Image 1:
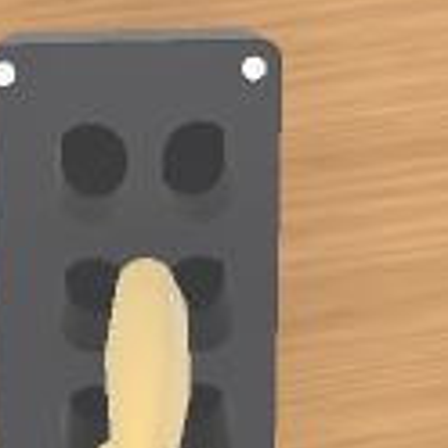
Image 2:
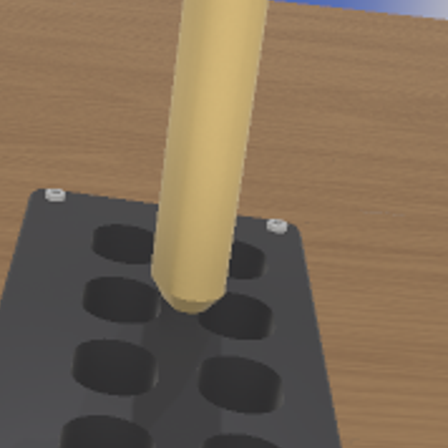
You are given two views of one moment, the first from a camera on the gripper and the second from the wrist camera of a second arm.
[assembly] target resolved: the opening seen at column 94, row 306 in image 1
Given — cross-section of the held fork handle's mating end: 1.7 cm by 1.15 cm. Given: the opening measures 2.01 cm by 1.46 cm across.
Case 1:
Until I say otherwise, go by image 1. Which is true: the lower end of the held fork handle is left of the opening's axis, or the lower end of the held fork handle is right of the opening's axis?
Right
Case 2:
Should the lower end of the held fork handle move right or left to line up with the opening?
Left
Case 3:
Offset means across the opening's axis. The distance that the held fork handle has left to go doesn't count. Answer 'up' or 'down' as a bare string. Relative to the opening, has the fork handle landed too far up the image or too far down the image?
up
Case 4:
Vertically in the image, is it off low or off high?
High
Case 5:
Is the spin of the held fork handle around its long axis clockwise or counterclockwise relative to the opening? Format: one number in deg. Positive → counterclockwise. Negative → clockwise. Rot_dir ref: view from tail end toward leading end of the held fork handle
25
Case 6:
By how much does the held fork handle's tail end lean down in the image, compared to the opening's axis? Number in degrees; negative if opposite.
1
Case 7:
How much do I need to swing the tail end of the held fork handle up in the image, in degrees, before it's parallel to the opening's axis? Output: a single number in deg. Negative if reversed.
1
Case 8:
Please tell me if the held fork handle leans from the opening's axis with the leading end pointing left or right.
Right
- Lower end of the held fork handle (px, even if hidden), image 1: [152, 293]
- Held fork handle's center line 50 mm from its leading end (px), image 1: [148, 363]
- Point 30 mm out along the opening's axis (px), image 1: [90, 345]
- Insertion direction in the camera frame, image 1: [0.02, -0.30, 0.95]
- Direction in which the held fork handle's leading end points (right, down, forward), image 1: [0.05, -0.31, 0.95]
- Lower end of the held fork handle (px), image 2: [184, 300]
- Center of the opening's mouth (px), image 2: [121, 299]
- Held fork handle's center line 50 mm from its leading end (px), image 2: [220, 33]
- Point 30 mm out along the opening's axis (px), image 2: [144, 144]
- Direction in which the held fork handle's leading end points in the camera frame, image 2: [-0.09, 0.86, 0.50]
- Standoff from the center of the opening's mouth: 0.3 mm
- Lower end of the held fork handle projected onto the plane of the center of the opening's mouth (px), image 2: [184, 302]
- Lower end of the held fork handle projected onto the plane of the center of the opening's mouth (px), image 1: [152, 293]
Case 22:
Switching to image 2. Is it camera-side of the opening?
No.
